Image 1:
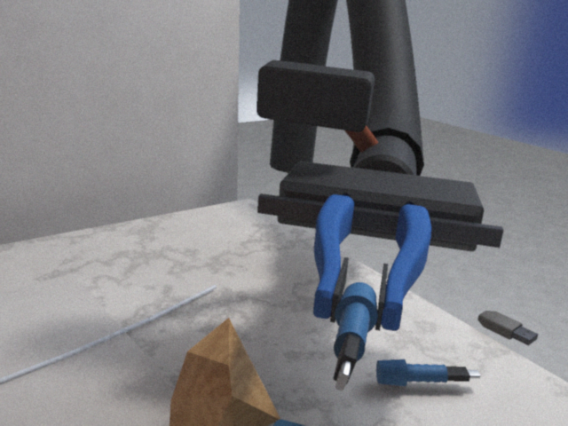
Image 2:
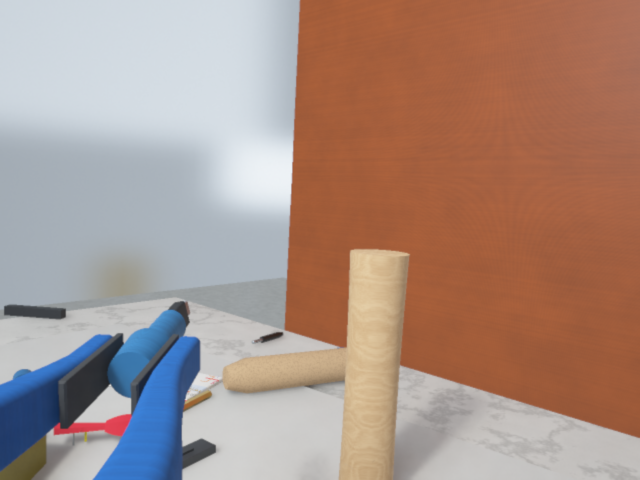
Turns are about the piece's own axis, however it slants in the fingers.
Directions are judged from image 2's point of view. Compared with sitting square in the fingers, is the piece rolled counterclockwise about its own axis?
yes
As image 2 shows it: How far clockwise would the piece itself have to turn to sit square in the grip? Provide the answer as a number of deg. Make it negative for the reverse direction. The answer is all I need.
13
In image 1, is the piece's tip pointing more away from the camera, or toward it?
toward
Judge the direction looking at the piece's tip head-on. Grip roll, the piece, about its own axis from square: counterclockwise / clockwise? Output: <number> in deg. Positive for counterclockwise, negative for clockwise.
-13
